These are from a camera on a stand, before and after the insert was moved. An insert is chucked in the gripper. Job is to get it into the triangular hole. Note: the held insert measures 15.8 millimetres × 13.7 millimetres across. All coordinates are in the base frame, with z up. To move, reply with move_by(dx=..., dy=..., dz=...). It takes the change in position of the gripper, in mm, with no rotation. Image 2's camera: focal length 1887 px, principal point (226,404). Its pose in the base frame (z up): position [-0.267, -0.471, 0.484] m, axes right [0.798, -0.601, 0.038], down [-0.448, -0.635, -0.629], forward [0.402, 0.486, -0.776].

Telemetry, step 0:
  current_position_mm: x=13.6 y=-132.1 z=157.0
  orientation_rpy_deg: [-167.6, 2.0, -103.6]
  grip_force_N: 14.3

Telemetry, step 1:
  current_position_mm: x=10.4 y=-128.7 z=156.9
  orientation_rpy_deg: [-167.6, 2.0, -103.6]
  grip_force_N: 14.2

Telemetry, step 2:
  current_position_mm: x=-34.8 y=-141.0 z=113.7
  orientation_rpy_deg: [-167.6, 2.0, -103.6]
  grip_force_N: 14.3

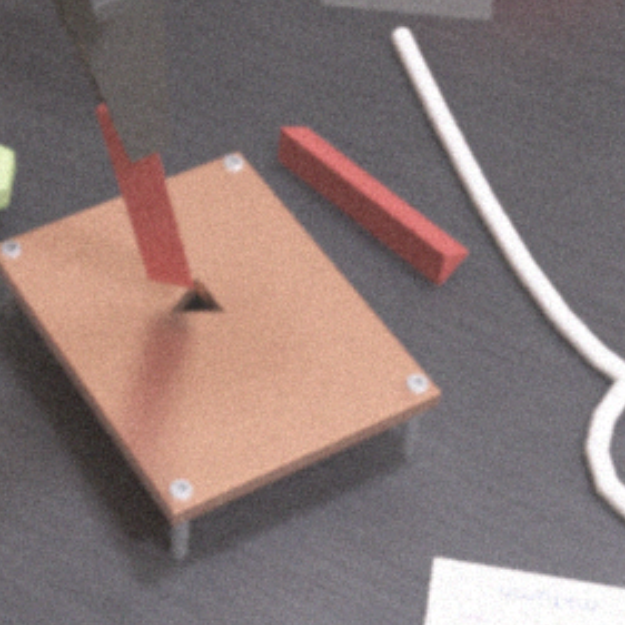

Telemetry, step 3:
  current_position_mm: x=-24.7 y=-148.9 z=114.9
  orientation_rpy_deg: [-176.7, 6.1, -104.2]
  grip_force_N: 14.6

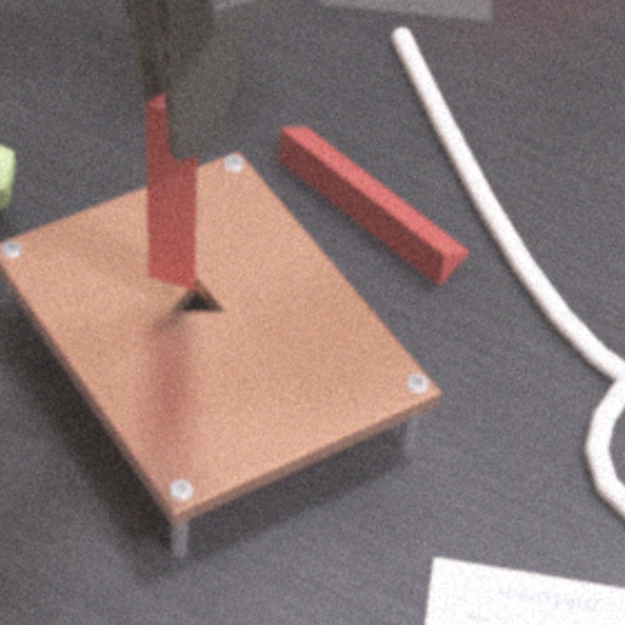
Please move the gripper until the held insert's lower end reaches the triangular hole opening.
move_by(dx=4.8, dy=-5.5, dz=-11.1)

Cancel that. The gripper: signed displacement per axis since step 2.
x=10.1 y=-7.9 z=1.2

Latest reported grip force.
14.6 N
